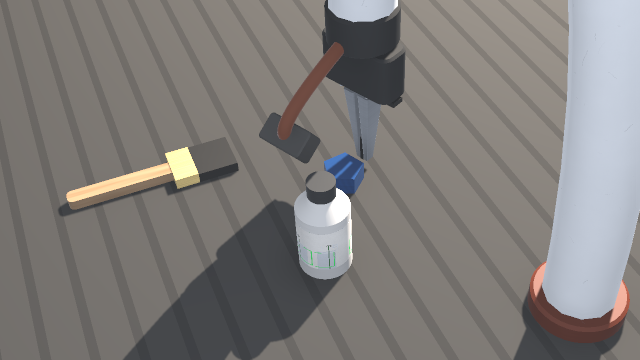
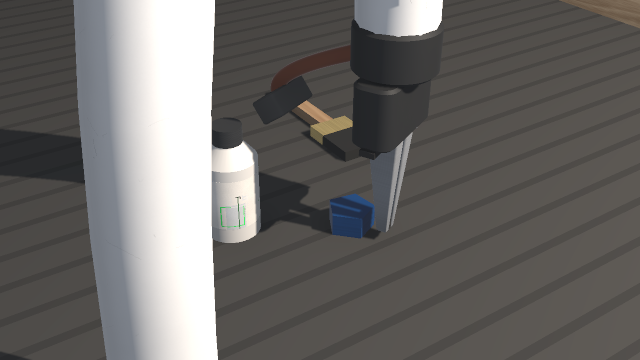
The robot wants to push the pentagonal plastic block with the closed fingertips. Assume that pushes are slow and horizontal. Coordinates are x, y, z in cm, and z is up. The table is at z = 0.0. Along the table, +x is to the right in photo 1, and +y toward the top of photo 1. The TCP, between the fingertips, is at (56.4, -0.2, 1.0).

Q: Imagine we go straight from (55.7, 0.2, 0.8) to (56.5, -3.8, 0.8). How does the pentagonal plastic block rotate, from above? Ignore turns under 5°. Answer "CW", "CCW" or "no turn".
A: CW
